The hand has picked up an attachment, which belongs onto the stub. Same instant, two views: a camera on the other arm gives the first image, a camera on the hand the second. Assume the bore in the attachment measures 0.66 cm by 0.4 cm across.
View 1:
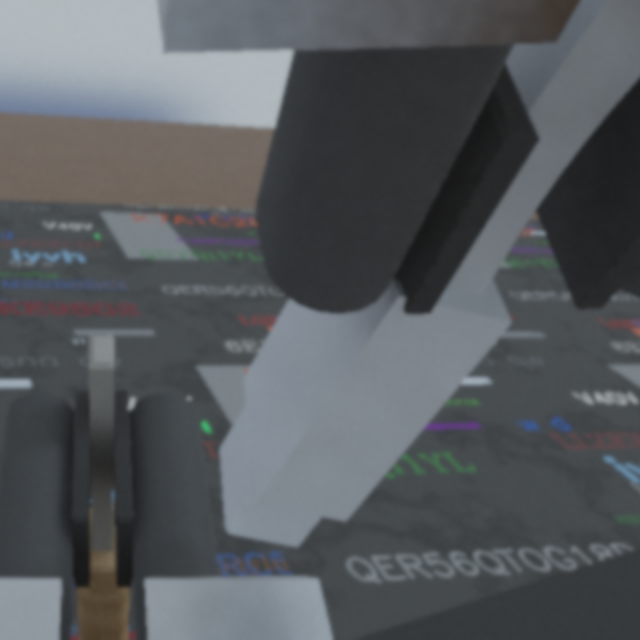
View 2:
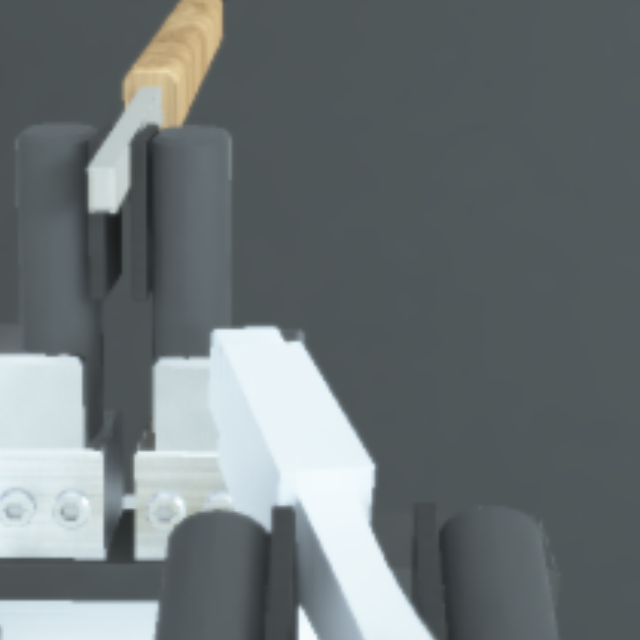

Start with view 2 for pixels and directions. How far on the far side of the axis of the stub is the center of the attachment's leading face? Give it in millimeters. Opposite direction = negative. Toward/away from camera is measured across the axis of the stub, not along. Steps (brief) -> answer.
View 2: leading end at [242, 367], stub at [100, 191]
View 1: leading end at [257, 495], stub at [101, 348]
Let g be the gap along the axis, d the offset away from view 2's camera, and s the offset to the right in view 2
s ≈ 25.0 mm
In view 2 it looks 11.0 mm out along the axis: 0.34 g + 0.92 d - 0.2 s = 11.0
In view 1 it looks -17.1 mm out along the axis: 0.66 g - 0.72 d - 0.24 s = -17.1
Solving: g = 1.5 mm, d = 16.8 mm
Answer: 16.8
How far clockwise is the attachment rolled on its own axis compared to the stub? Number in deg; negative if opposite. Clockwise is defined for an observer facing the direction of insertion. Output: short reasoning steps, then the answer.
Across its leading end, its midline runs from [209, 368] to [275, 365]
Matched to the stub, that would run from [209, 370] to [275, 363]
So it's rolled about 3° clockwise
Answer: 3
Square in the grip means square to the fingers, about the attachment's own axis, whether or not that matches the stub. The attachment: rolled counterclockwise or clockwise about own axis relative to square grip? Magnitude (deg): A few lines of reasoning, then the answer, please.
Across its leading end, its midline runs from [209, 368] to [275, 365]
Square in the fingers, that would run from [209, 371] to [275, 362]
So it's rolled about 5° clockwise
Answer: Clockwise, 5°
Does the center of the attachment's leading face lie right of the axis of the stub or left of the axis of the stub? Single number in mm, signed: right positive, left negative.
25.0
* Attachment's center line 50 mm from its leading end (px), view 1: [473, 180]
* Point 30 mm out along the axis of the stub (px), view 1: [100, 182]
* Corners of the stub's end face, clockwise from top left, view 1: [89, 333], [112, 333], [113, 365], [89, 365]
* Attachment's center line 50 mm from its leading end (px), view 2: [341, 579]
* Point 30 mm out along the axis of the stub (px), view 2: [53, 273]
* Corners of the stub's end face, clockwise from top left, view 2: [87, 170], [112, 170], [114, 213], [89, 213]
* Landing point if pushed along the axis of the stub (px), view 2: [243, 363]
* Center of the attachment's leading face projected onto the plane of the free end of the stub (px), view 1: [256, 501]
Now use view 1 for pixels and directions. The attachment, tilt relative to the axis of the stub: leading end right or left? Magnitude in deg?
Left, 15°
